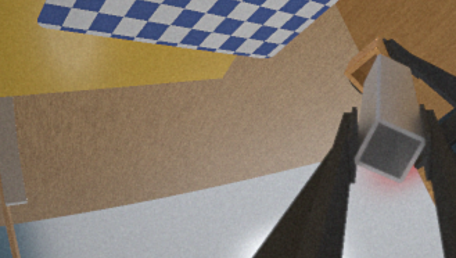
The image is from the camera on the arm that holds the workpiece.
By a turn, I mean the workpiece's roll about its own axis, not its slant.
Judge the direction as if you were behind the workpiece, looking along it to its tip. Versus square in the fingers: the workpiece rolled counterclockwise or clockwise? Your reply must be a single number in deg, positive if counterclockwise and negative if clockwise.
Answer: -28.3
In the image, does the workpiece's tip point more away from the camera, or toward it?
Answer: Away
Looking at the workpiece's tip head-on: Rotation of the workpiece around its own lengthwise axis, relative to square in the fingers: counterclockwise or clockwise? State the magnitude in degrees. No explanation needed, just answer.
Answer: 28.3° counterclockwise
